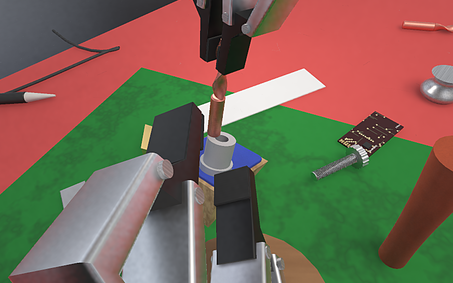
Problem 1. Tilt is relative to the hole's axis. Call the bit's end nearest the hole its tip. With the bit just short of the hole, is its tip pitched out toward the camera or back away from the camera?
Back away from the camera
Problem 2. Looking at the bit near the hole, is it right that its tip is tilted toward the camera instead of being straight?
No
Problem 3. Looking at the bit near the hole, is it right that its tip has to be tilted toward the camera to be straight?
Yes
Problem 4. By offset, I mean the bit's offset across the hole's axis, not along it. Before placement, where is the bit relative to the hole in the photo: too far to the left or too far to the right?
It's too far to the left.
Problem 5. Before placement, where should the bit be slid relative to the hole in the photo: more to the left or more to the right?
It should be slid more to the right.
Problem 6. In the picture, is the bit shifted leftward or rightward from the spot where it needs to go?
It's shifted leftward.
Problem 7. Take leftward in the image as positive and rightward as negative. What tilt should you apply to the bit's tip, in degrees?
3°
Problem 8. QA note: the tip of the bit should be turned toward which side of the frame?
Left
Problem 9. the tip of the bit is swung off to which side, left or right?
right
